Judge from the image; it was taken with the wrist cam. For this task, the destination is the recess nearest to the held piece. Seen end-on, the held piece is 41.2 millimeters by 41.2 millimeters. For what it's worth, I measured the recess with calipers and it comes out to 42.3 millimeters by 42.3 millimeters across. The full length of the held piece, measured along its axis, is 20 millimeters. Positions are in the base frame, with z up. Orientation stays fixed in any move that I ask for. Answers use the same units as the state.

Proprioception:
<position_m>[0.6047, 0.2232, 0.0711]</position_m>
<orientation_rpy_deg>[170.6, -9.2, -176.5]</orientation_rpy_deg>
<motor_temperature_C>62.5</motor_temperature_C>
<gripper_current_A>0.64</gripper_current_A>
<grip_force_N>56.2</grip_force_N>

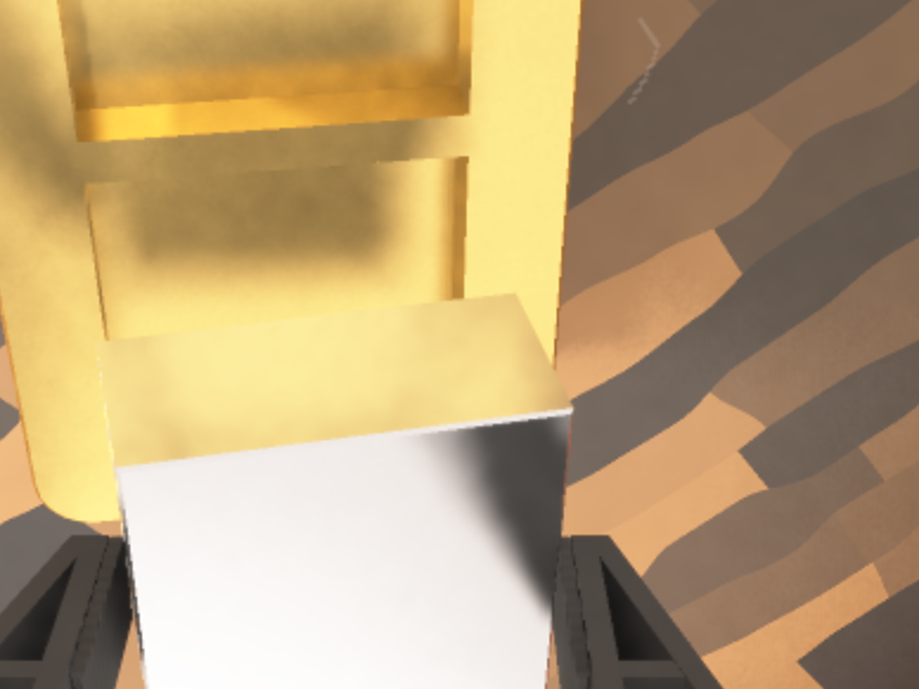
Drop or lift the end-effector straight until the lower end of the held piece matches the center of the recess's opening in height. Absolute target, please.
[0.6047, 0.2232, 0.0425]
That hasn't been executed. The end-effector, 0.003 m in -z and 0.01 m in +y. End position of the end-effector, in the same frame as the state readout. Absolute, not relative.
[0.6047, 0.2332, 0.0681]
